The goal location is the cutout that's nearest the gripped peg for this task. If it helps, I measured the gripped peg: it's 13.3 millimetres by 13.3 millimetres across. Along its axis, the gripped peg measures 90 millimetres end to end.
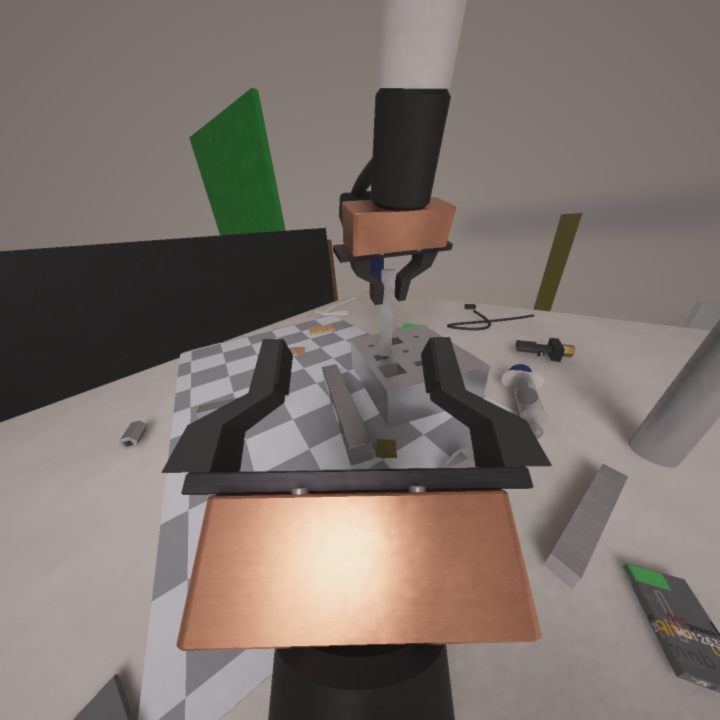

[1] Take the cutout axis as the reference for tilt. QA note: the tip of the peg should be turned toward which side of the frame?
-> Right
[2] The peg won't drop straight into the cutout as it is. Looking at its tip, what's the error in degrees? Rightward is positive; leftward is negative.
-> -3°
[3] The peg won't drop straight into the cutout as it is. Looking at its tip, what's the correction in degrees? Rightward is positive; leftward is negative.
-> +3°
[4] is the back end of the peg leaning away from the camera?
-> yes
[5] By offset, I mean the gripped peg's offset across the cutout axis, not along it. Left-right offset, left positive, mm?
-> -5.5 mm
